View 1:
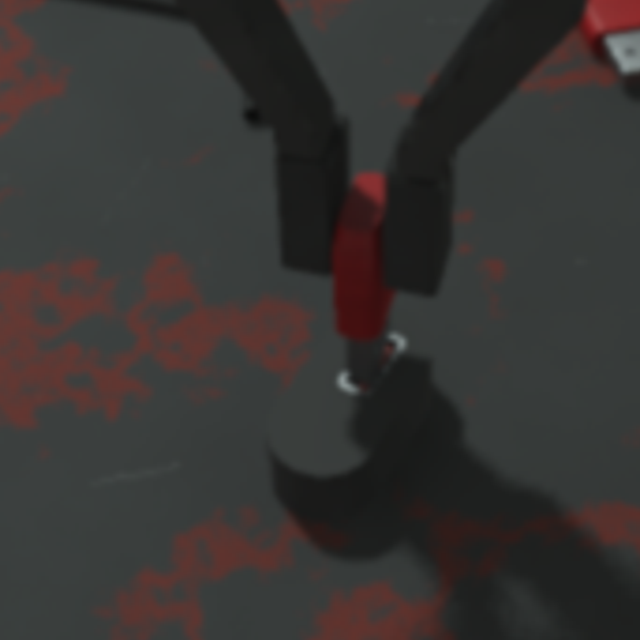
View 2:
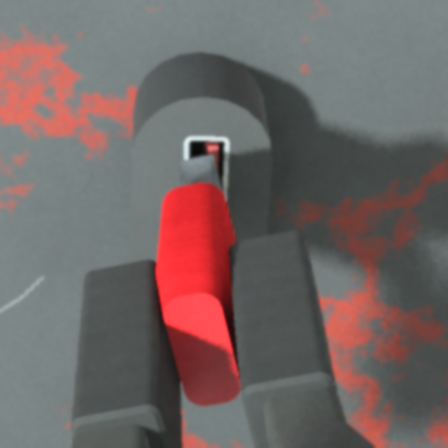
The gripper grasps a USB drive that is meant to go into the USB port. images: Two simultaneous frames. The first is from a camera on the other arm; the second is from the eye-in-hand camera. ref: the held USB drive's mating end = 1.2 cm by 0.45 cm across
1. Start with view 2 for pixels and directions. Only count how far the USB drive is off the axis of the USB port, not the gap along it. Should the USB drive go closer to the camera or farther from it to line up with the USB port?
Closer
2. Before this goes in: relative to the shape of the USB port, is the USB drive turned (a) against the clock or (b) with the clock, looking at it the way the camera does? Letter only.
a
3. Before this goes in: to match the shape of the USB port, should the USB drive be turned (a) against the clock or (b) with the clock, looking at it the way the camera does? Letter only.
b
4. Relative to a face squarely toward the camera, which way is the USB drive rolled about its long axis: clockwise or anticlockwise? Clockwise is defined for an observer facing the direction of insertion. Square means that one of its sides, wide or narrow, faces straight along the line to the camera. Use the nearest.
anticlockwise
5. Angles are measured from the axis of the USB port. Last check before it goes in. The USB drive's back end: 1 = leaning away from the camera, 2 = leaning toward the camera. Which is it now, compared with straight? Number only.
2
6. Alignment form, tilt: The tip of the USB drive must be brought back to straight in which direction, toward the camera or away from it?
The tip must be brought back 5° toward the camera.
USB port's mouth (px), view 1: [372, 362]
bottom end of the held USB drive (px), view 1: [369, 357]
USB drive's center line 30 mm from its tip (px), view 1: [366, 219]
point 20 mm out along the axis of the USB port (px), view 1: [371, 282]
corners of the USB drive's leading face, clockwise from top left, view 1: [365, 329], [391, 334], [373, 386], [346, 380]
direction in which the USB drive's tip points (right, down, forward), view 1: [0.03, 0.81, 0.58]
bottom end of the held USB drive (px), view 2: [206, 197]
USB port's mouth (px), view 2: [205, 180]
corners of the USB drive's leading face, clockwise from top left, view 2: [179, 160], [213, 153], [232, 234], [199, 240]
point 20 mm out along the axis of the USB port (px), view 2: [211, 271]
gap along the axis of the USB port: 2.5 mm
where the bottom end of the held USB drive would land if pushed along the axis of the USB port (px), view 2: [205, 187]
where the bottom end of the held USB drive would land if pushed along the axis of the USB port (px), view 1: [369, 366]
